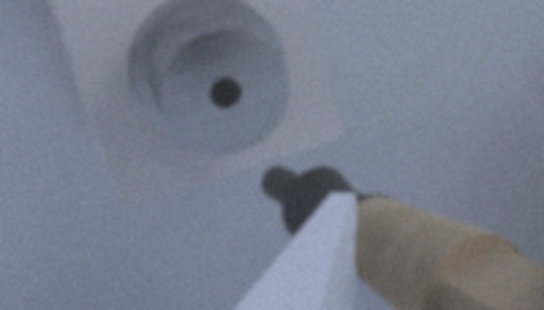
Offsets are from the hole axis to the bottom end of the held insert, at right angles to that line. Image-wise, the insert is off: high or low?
Low

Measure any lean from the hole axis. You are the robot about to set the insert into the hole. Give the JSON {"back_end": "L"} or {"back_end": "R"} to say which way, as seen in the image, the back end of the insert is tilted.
{"back_end": "R"}
